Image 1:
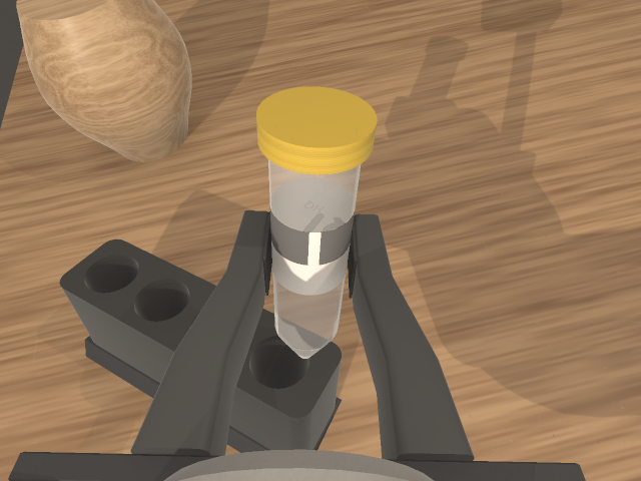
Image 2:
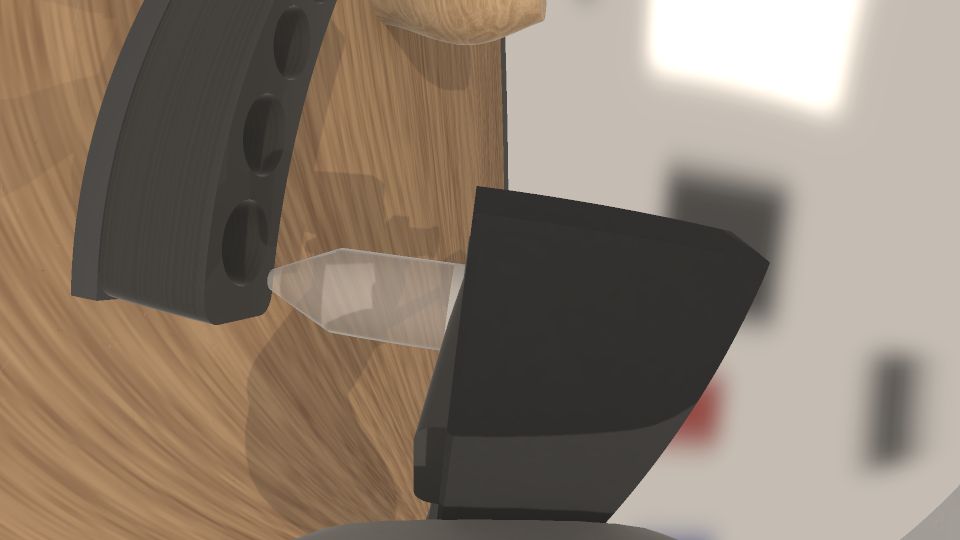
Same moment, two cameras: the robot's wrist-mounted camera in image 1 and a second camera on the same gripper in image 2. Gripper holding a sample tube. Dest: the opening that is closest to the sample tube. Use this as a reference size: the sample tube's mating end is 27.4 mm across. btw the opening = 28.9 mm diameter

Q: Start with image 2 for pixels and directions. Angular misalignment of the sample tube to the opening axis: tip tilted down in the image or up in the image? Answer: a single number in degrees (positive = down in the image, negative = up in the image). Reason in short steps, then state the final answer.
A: Tip at (272, 279)
50 mm back along its center line: (414, 302)
If it were straight, that would be at (414, 299)
The difference has a component of 2.2 px down in the image
At about 3.2 px/mm, that's 2.2 / 3.2 = 0.7 mm
Its rear end leans asin(0.7 / 50) = 1° that way, so its tip points up in the image
=> -1
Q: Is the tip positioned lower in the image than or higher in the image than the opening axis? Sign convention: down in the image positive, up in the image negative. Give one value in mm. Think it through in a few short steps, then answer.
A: Tip at (272, 279), opening at (246, 243)
Gap along the axis ≈ 8.6 mm
Pushed straight in, it lands at (251, 276)
Its miss has a component of 32.0 px down in the image
Scale that way ≈ 2.96 px/mm
Offset = 32.0 / 2.96 = 10.8 mm
=> +10.8
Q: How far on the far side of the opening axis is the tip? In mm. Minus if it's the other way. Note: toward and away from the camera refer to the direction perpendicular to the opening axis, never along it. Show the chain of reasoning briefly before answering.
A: Image 2: tip at (272, 279), opening at (246, 243)
Image 1: tip at (305, 352), opening at (279, 360)
Let g be the gap along the axis, d the offset away from image 2's camera, and s the offset downward in image 2
s ≈ 10.8 mm
In image 2 it looks 10.3 mm out along the axis: 0.84 g + 0.55 d - 0.03 s = 10.3
In image 1 it looks 12.3 mm across the axis (right is positive): 0.61 d + 0.79 s = 12.3
Solving: g = 8.6 mm, d = 6.2 mm
=> +6.2
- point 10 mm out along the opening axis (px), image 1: (278, 349)
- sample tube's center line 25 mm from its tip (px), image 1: (306, 321)
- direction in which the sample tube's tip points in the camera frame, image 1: [-0.05, 0.71, 0.71]
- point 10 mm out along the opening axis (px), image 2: (271, 246)
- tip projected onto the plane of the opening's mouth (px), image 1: (305, 361)
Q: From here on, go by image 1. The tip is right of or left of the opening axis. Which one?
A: right
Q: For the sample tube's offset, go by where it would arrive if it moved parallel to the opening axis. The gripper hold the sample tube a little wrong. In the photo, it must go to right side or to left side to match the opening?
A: Left side
